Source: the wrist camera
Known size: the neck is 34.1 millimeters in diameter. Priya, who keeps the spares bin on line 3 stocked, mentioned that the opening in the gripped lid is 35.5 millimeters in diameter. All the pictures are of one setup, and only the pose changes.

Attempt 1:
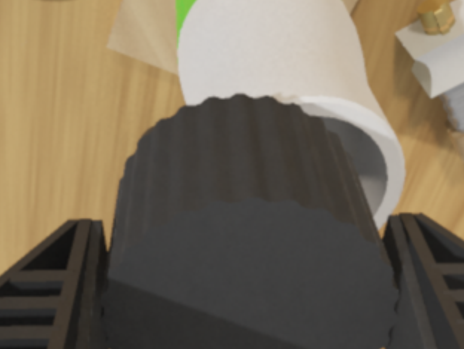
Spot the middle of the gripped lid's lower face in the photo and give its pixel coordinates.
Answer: [237, 203]
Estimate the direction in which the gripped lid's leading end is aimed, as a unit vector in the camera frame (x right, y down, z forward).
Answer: [0.00, -0.60, 0.80]

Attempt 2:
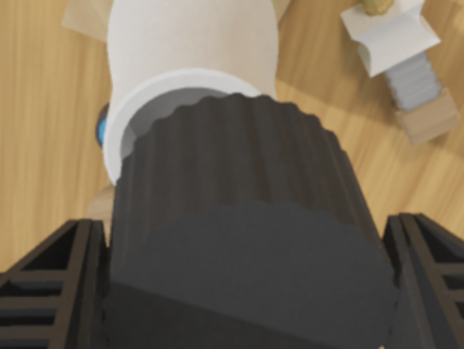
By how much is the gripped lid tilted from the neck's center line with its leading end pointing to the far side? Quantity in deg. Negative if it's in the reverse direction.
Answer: 0.3
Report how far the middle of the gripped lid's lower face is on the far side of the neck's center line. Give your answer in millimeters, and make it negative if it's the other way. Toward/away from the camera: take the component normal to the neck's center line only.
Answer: -0.3
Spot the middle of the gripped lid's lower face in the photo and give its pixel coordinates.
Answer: [234, 202]
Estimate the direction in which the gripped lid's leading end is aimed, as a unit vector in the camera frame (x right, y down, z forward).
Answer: [-0.03, -0.61, 0.79]

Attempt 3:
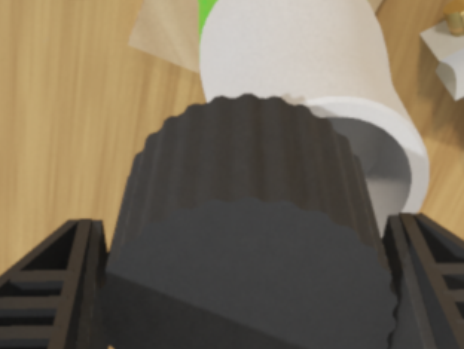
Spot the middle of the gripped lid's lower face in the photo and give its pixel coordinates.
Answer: [244, 203]
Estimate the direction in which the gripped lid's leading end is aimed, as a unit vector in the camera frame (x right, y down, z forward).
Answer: [0.06, -0.60, 0.80]

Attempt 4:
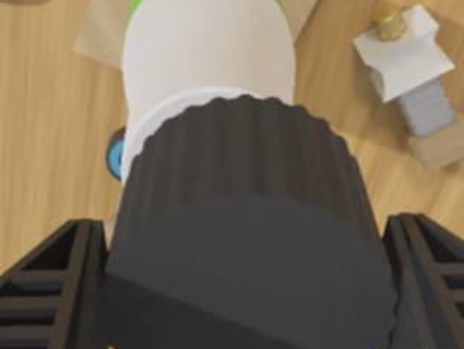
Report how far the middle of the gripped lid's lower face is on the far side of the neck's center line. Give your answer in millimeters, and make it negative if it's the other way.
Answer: -0.6
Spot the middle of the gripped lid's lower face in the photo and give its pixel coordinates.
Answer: [242, 205]
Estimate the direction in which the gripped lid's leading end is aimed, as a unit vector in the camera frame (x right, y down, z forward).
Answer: [0.04, -0.58, 0.81]

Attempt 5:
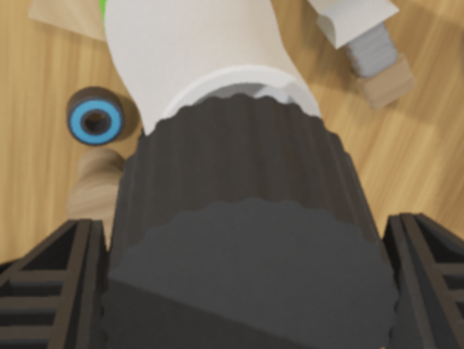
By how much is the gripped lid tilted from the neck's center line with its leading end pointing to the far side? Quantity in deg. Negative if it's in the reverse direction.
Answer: 7.3
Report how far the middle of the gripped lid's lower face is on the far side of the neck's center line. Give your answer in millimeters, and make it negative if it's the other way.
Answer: -5.0
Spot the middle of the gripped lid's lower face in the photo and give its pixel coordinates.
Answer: [237, 203]
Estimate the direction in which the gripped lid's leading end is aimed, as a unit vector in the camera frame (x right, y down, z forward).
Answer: [0.00, -0.60, 0.80]
